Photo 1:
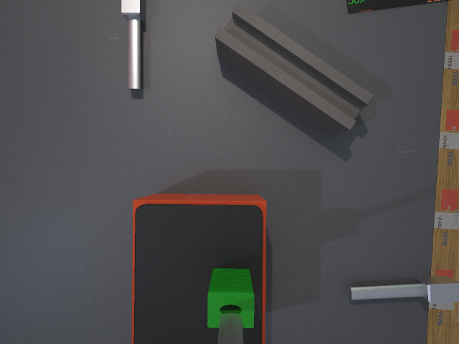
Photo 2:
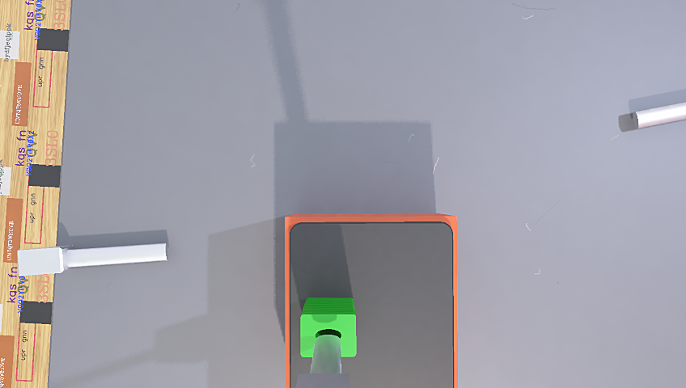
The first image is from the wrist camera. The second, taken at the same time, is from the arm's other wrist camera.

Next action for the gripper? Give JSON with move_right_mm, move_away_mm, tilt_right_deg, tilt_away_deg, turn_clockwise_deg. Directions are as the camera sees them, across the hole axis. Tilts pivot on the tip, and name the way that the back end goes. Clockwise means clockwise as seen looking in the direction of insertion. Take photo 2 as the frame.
{"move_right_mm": 0.1, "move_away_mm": 0.0, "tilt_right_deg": 0, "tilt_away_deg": 0, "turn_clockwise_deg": 0}
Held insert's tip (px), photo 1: [230, 318]
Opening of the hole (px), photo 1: [230, 310]
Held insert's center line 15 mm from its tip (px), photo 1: [230, 339]
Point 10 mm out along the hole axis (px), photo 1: [230, 322]
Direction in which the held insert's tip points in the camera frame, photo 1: [0.01, 0.01, 1.00]
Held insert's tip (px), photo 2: [327, 340]
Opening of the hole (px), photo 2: [328, 335]
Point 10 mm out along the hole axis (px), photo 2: [327, 343]
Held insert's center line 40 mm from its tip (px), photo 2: [325, 380]
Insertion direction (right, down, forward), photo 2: [-0.01, 0.01, 1.00]
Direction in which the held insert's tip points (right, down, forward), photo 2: [-0.01, 0.01, 1.00]
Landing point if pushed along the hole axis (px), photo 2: [328, 335]
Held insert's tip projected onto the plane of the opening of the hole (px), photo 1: [230, 310]
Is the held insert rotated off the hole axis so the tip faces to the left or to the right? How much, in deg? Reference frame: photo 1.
0°
